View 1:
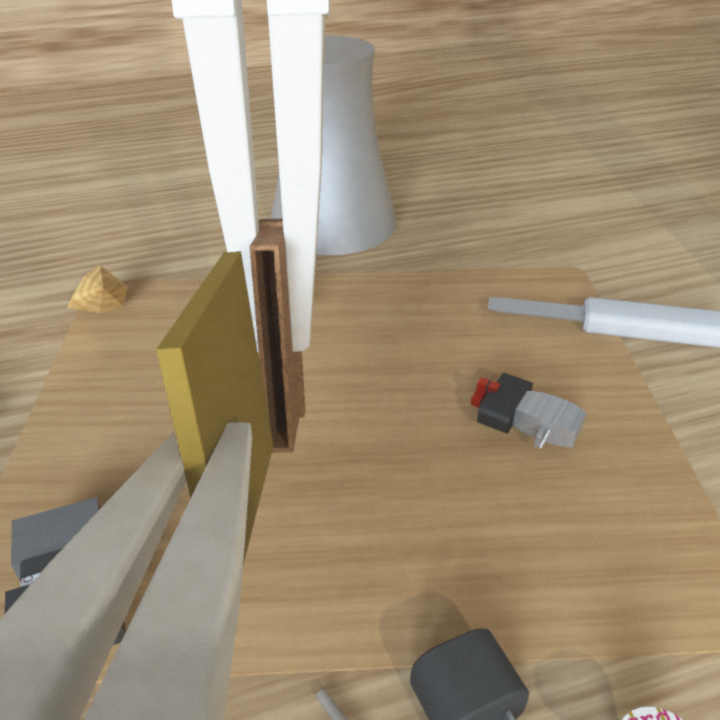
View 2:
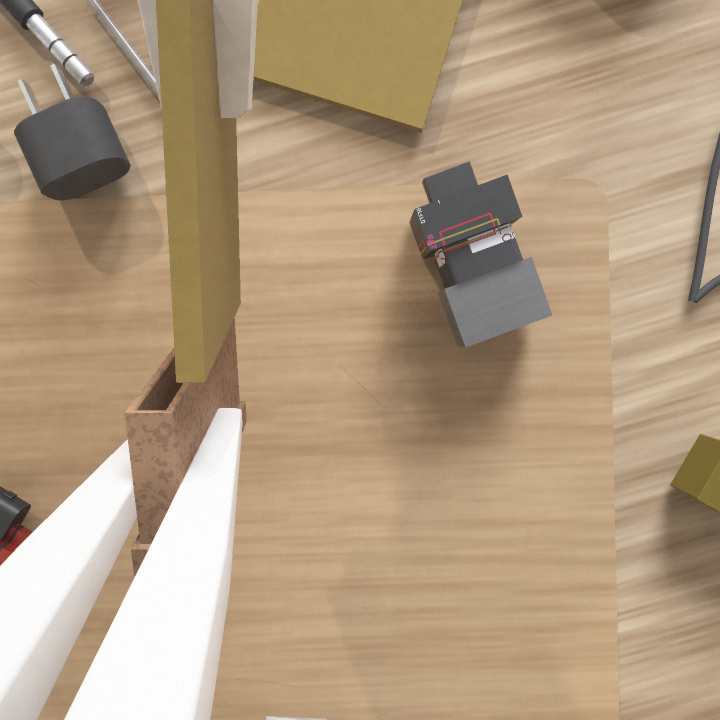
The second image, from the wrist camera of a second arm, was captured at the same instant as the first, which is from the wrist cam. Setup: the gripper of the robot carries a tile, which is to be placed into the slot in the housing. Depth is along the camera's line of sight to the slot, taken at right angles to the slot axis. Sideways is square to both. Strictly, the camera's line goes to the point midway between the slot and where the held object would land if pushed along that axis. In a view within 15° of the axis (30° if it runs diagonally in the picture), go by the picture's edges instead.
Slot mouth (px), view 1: (272, 355)
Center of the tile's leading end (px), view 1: (250, 355)
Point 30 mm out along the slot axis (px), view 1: (259, 394)
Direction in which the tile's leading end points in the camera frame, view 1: [0.02, -0.43, 0.90]
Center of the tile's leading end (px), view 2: (215, 335)
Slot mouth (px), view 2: (190, 350)
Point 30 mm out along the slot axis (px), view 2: (179, 222)
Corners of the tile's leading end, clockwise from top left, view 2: (221, 303), (240, 304), (205, 383), (176, 383)
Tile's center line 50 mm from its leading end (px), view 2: (206, 106)
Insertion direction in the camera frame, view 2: [0.00, 0.94, 0.34]
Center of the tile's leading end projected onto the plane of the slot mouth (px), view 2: (216, 353)
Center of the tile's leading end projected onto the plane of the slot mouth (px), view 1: (252, 350)
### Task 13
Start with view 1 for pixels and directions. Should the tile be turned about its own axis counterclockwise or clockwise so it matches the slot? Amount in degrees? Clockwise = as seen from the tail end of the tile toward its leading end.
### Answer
Clockwise, 3°
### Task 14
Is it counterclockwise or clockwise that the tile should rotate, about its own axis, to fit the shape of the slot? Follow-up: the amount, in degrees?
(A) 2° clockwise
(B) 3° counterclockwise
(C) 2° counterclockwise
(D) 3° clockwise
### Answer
D
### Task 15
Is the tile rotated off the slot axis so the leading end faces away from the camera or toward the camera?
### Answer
Toward
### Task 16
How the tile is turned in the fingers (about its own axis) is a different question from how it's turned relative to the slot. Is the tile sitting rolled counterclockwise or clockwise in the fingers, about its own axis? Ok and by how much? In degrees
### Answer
Counterclockwise, 3°
